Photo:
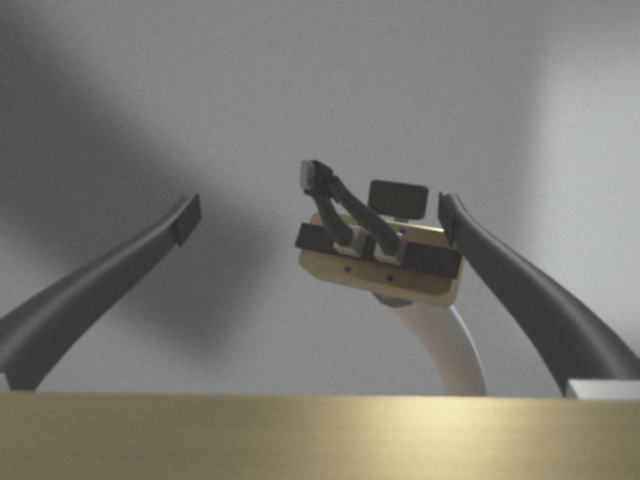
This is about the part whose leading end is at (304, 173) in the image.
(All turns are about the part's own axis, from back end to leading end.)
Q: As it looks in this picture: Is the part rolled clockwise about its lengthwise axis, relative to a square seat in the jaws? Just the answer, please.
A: No
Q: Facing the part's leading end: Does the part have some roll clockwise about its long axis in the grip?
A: No
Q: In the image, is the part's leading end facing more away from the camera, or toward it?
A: Toward
